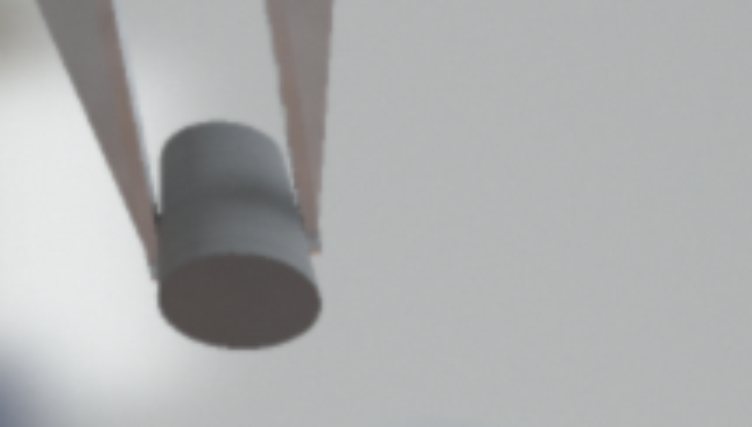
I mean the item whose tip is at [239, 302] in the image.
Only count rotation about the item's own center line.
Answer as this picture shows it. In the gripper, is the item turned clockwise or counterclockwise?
Clockwise

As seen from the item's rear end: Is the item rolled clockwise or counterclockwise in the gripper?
Counterclockwise

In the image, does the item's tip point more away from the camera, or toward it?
Toward

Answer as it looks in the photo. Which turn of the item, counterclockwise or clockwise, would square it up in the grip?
Counterclockwise

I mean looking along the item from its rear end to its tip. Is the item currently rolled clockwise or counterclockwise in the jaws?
Counterclockwise
